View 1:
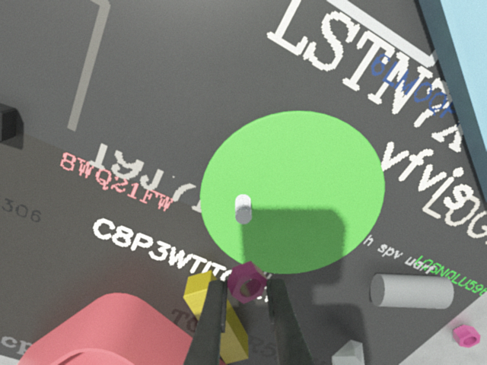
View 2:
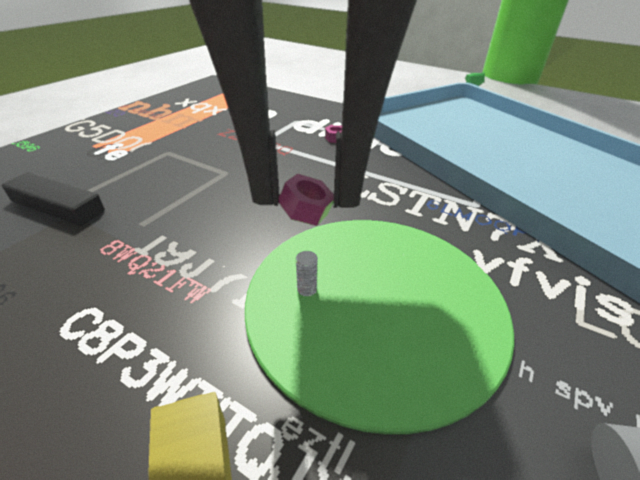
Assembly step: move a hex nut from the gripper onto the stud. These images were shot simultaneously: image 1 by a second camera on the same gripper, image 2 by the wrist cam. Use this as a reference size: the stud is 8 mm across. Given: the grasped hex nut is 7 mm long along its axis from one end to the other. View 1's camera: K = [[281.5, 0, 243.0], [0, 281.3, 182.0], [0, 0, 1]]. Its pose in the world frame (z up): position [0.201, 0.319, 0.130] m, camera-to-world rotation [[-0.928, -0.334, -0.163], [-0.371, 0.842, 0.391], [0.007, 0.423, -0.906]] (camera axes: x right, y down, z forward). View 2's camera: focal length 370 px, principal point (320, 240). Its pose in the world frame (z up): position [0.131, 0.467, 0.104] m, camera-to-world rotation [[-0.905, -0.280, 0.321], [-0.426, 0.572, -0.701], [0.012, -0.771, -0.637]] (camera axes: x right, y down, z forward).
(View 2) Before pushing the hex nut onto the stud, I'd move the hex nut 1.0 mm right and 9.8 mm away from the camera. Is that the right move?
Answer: No. Swing the hex nut's rear end 21° left, pivoting on its leading end. Then make that move, and guide it straight on.
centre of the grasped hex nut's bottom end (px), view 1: (243, 275)
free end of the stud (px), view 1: (243, 217)
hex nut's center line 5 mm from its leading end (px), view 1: (248, 284)
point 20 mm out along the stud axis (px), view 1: (243, 244)
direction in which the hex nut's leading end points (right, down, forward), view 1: [-0.36, -0.38, 0.85]
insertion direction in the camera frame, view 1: [-0.01, -0.42, 0.91]
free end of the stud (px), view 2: (306, 257)
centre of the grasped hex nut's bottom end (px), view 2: (302, 209)
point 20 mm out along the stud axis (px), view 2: (305, 209)
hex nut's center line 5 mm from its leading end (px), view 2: (308, 195)
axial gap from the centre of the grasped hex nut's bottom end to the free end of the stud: 26.9 mm
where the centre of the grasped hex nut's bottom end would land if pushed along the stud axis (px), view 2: (304, 277)
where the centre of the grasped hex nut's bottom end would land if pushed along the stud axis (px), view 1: (243, 235)
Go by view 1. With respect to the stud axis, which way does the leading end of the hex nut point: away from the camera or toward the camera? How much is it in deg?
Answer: away, 1°
